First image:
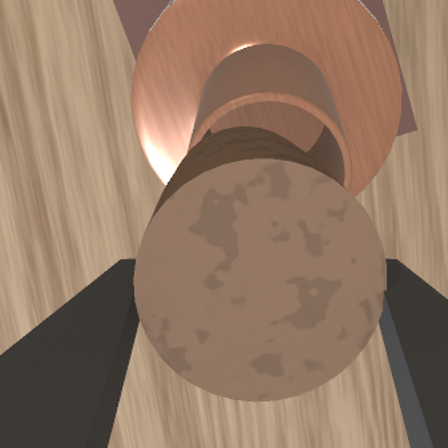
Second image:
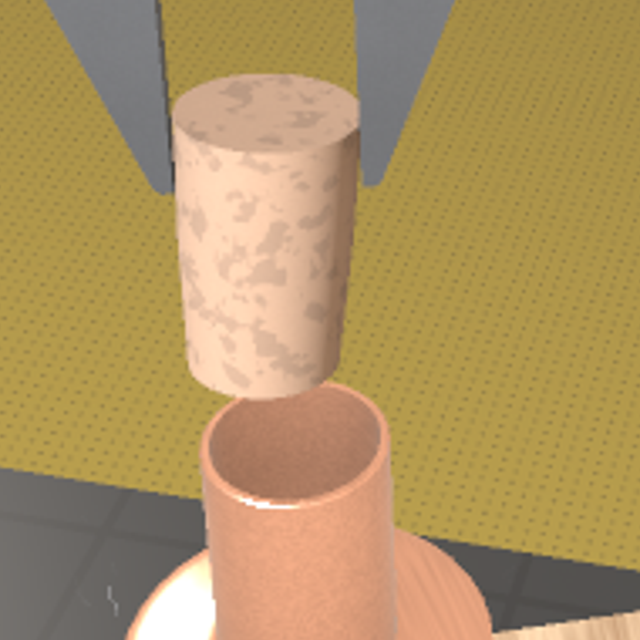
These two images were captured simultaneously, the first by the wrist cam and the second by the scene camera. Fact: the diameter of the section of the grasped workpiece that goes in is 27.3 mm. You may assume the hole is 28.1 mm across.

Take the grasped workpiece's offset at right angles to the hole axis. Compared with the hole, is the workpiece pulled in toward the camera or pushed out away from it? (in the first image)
Pulled in

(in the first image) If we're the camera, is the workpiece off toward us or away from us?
toward us

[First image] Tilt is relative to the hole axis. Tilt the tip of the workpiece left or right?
Right

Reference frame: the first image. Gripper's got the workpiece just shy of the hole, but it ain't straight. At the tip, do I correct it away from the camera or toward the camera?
Toward

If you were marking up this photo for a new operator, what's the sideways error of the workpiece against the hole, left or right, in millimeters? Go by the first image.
Left, 4.2 mm
